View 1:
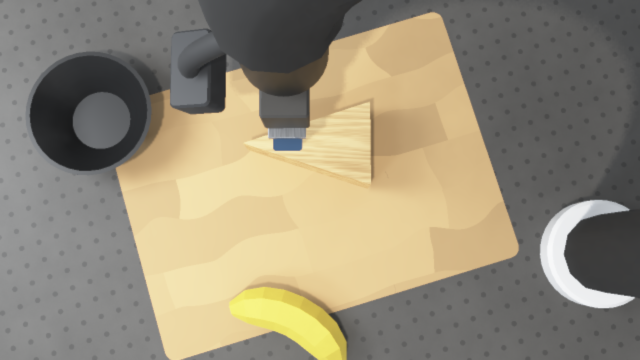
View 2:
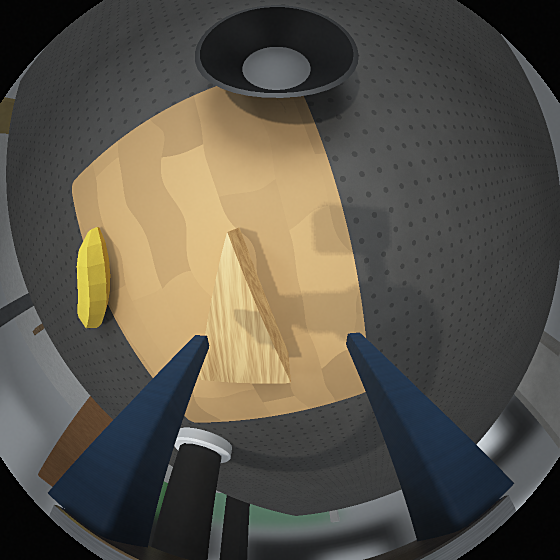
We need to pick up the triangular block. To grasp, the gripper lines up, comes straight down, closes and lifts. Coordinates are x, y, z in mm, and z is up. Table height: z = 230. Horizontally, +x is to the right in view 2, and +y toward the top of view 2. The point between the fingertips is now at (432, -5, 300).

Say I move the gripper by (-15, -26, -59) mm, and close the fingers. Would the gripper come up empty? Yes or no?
Yes

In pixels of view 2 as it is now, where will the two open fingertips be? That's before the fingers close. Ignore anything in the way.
(217, 323) and (298, 323)

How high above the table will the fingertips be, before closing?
11 mm

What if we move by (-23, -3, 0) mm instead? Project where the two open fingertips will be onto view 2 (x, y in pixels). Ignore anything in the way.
(166, 341) and (295, 346)

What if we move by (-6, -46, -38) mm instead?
(225, 362) and (311, 361)

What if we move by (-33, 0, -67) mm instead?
(193, 287) and (273, 286)

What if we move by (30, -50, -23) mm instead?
(277, 383) and (366, 375)

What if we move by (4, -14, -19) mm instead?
(228, 341) and (339, 339)

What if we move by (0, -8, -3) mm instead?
(213, 350) and (342, 348)

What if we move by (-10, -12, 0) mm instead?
(194, 360) and (322, 361)

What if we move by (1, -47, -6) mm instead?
(228, 398) and (331, 396)
